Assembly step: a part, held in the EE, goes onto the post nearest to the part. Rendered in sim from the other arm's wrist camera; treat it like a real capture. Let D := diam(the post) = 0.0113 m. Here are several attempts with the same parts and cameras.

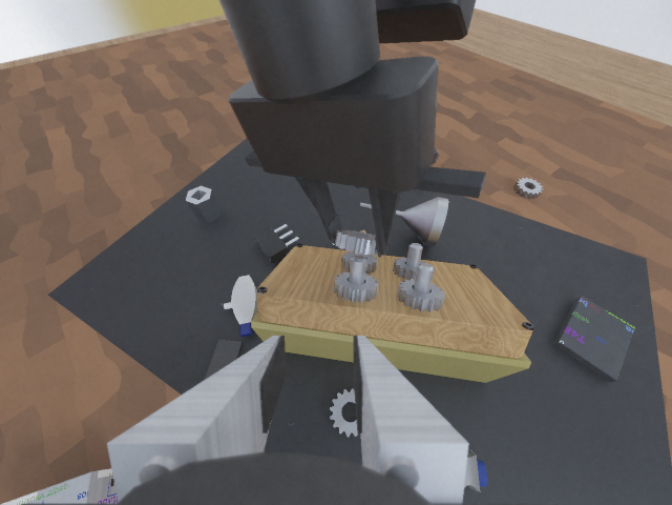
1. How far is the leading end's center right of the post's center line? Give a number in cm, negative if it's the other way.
-0.13
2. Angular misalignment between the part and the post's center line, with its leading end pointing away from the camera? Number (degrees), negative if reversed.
-7
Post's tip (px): (359, 256)
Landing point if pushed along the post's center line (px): (357, 259)
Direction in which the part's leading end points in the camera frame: [-0.17, 0.96, 0.23]

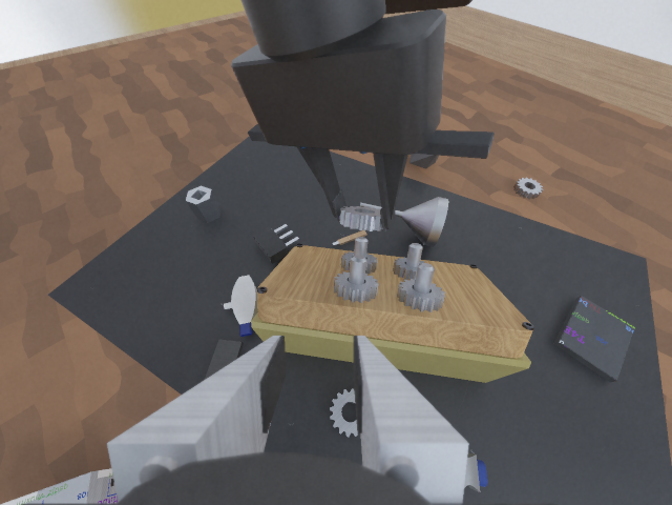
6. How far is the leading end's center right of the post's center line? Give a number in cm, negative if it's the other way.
0.00
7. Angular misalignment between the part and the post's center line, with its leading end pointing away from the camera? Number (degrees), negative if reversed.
0
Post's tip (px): (359, 256)
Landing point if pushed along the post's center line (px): (359, 256)
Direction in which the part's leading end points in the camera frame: [-0.09, 0.93, 0.35]

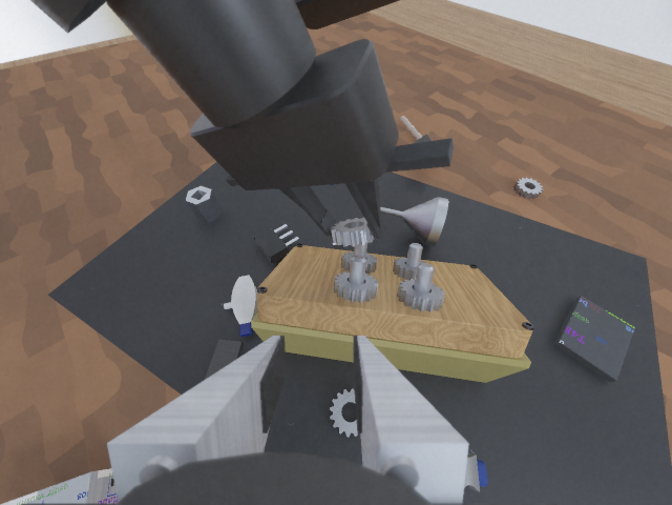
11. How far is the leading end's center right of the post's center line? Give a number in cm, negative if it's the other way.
-0.37
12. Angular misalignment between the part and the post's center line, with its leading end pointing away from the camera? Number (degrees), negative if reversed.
4
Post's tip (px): (359, 256)
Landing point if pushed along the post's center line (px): (353, 256)
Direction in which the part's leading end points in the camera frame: [0.15, 0.91, 0.39]

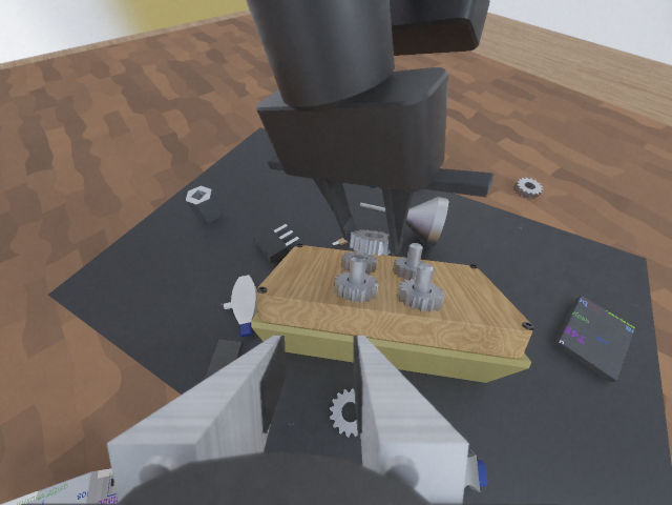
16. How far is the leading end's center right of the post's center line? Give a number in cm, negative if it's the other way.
0.80
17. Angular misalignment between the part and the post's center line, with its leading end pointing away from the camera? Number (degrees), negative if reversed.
-3
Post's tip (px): (359, 256)
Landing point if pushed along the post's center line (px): (370, 256)
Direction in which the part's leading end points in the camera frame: [-0.10, 0.95, 0.31]

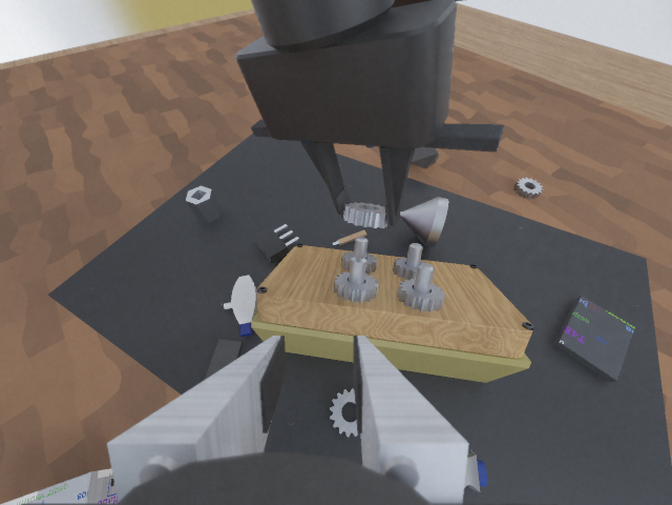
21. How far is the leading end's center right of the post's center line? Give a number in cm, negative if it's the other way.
0.24
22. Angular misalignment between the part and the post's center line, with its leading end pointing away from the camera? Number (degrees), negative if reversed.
1
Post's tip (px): (359, 256)
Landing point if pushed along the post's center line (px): (362, 257)
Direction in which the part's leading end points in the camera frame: [-0.11, 0.92, 0.36]

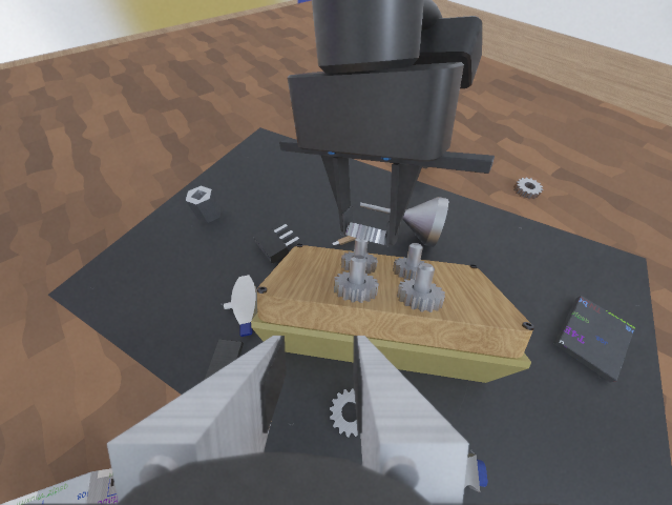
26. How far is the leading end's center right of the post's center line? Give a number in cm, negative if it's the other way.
0.42
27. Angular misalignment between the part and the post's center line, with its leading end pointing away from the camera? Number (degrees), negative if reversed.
-16
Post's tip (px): (359, 256)
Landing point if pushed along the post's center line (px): (365, 253)
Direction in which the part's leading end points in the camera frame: [-0.25, 0.96, 0.10]
